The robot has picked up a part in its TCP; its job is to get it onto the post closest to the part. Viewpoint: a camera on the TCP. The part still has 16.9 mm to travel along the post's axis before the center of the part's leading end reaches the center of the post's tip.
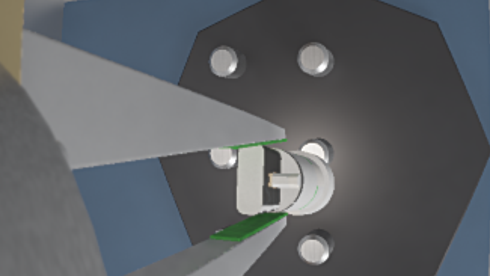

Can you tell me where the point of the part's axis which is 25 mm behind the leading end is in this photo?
[288, 181]
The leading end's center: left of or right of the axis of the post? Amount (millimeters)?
0 mm
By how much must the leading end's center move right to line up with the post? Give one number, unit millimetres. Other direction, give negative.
0
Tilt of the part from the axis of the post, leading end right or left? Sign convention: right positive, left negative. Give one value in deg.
+1.7
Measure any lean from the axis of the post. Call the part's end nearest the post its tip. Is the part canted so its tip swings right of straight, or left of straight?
Right
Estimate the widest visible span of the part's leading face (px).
61
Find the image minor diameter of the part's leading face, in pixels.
59
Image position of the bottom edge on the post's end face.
[312, 167]
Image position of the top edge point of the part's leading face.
[305, 152]
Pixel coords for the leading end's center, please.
[304, 183]
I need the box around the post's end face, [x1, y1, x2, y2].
[300, 143, 323, 167]
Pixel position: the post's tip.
[312, 155]
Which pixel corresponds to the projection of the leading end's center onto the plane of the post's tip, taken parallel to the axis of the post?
[312, 179]
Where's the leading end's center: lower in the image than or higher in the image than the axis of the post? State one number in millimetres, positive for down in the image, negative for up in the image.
+11
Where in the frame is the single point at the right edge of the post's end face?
[324, 155]
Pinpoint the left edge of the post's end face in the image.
[300, 155]
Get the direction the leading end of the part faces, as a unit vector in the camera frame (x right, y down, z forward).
[0.22, 0.15, 0.96]
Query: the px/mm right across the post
2.1
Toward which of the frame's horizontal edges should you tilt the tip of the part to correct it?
Toward the top edge
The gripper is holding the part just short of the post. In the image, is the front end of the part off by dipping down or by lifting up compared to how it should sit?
down
